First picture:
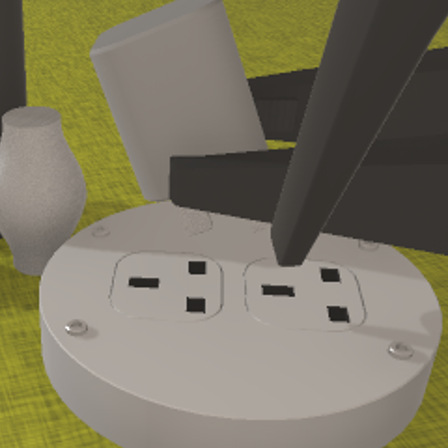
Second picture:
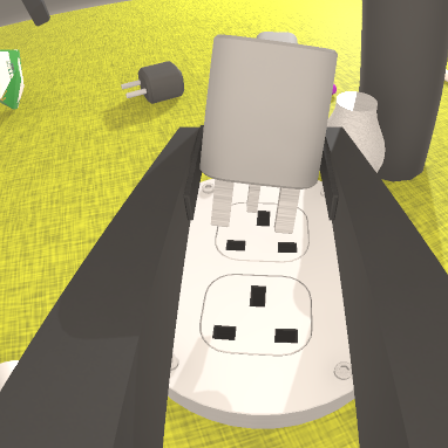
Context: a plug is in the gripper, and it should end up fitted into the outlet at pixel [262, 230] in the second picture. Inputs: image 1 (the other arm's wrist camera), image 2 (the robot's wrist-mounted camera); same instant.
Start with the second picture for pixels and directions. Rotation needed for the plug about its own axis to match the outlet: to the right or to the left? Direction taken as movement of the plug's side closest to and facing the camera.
Left
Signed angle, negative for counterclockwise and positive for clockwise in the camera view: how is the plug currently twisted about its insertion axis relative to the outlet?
-3°
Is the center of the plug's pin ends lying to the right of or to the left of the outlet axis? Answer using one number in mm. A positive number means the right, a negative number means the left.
-4.4
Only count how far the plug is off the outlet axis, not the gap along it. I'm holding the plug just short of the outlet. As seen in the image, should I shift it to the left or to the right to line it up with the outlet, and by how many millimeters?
To the right, 4.4 mm
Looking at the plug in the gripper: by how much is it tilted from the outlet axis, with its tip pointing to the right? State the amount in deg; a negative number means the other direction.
-8
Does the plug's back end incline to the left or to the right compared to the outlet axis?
Right
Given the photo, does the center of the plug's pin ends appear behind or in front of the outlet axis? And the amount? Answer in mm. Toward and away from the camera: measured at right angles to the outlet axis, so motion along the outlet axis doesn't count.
In front, 15.9 mm
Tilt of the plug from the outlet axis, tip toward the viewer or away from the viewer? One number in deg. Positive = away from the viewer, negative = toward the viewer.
-21
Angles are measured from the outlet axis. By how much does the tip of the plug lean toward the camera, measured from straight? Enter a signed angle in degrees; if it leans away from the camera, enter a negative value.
21°
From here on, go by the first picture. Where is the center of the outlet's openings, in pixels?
[167, 284]
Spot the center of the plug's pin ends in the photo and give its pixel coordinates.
[224, 223]
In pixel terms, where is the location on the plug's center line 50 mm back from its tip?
[169, 64]
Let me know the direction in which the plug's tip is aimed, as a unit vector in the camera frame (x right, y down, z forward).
[0.39, 0.85, 0.37]
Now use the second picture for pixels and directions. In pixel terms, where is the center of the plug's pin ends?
[251, 216]
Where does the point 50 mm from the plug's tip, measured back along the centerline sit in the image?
[269, 81]
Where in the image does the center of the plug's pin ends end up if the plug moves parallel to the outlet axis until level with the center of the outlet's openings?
[252, 258]
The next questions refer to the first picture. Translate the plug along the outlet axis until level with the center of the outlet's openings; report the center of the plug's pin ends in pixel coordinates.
[217, 292]
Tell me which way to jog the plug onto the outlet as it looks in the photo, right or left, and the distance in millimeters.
Left, 16.2 millimeters
